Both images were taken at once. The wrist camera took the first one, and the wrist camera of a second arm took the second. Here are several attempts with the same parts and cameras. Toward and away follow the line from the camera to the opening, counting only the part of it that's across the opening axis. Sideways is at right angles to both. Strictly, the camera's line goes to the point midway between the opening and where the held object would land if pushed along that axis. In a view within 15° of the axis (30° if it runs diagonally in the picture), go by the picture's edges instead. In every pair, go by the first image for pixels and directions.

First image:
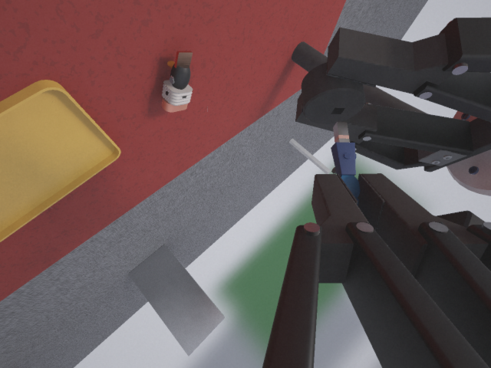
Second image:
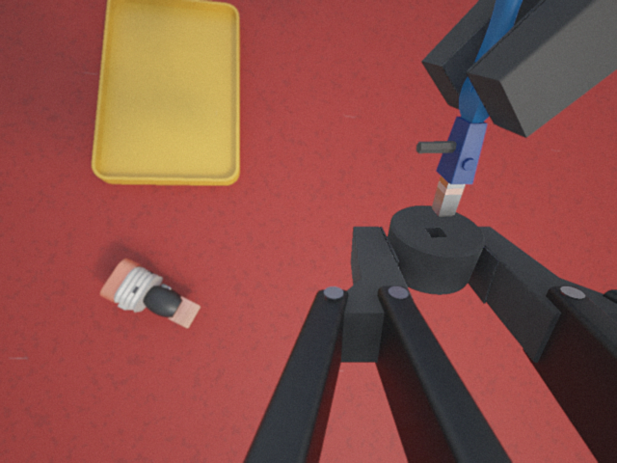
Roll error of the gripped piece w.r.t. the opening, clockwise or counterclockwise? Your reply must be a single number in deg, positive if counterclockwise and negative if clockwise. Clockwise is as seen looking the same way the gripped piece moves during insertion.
0

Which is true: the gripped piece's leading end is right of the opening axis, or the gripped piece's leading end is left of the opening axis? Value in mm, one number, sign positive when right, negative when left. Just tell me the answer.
0.0

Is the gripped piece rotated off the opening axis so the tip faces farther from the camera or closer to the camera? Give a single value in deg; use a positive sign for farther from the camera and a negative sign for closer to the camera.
0

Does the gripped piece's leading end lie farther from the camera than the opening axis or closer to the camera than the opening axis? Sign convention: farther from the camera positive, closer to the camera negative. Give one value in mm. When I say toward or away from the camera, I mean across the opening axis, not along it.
0.0
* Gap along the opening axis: 7.0 mm

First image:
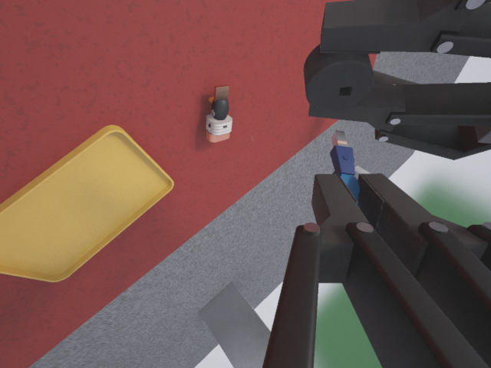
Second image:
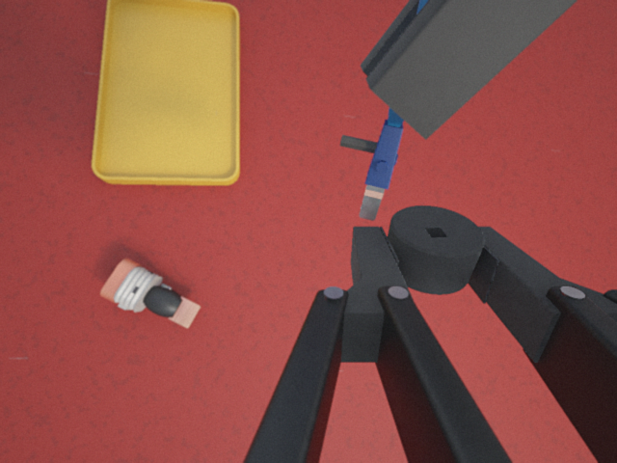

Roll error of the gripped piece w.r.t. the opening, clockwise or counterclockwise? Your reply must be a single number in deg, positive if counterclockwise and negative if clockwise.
-20

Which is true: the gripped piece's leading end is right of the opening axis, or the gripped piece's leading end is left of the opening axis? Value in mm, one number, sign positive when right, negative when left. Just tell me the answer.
-6.6

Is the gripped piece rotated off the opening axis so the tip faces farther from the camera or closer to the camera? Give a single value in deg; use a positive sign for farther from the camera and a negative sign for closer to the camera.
7

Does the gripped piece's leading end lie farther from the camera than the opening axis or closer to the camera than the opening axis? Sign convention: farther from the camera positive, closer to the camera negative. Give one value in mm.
21.6
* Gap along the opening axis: 6.0 mm

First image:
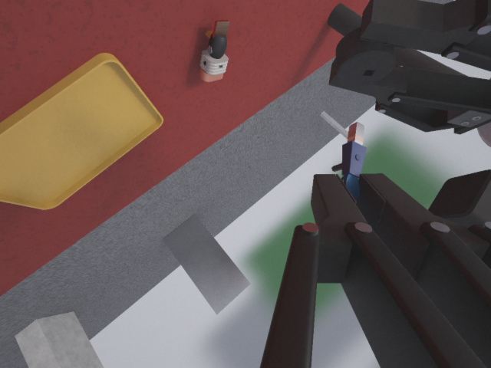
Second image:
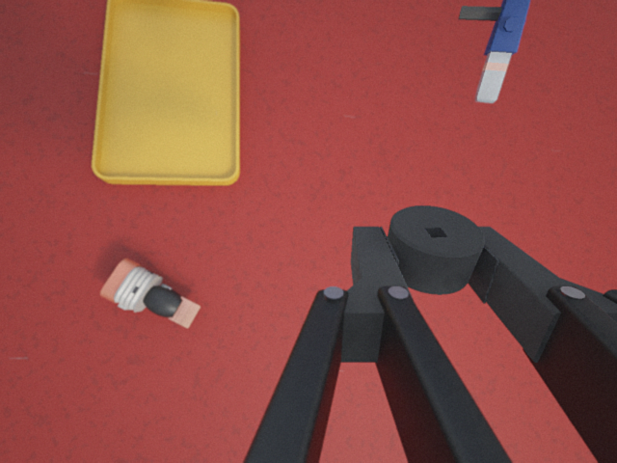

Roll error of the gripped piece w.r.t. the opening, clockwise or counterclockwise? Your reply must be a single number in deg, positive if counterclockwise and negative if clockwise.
-26

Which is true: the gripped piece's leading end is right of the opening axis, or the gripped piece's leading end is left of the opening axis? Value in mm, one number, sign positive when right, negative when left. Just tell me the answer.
-6.7

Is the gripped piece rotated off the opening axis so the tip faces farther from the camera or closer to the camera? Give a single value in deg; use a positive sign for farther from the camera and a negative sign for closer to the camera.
10

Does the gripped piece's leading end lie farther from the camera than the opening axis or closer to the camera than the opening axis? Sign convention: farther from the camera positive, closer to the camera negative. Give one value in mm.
-13.7
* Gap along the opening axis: 35.8 mm

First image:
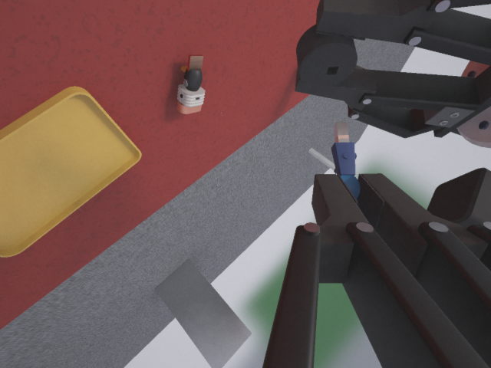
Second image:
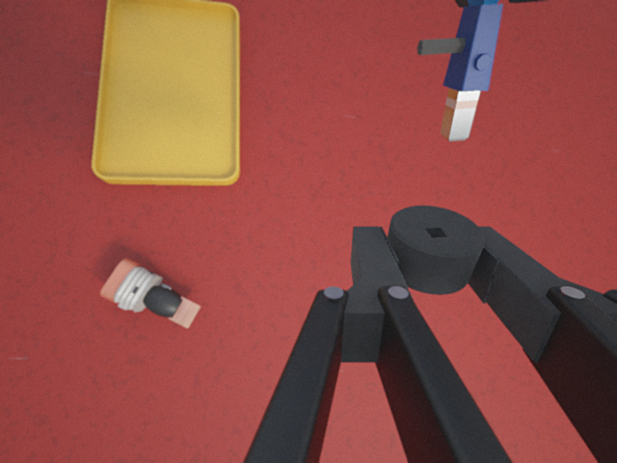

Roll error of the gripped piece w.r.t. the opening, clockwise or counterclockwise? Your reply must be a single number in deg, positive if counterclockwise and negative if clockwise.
0

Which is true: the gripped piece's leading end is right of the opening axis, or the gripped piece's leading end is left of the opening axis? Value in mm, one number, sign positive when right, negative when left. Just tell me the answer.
-1.0

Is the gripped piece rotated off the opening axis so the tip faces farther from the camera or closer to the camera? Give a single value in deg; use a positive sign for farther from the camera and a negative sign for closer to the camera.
-3

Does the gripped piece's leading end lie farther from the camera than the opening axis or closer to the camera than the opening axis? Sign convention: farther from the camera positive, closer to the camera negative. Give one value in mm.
3.5
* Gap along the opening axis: 29.9 mm

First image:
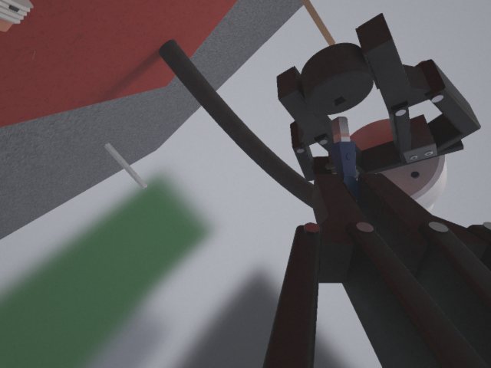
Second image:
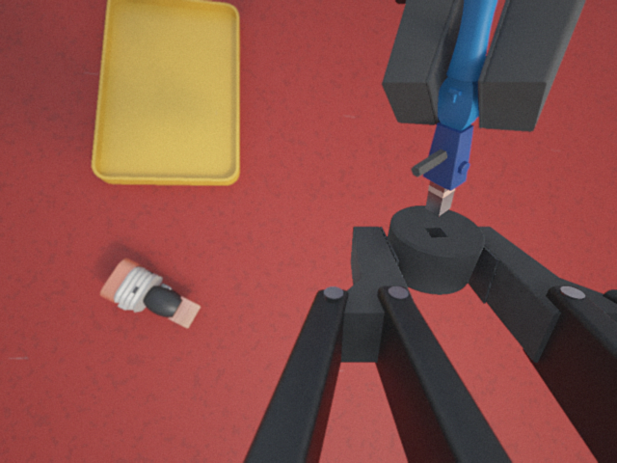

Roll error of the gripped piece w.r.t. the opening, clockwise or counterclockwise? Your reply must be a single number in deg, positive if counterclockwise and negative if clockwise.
28

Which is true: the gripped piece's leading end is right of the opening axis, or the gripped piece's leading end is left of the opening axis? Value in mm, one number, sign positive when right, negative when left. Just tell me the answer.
-1.8

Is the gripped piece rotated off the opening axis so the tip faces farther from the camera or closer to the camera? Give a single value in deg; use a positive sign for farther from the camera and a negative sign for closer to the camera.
-13

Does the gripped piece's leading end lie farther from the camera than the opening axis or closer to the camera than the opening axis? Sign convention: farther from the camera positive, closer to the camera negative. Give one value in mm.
0.5
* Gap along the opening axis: 8.1 mm
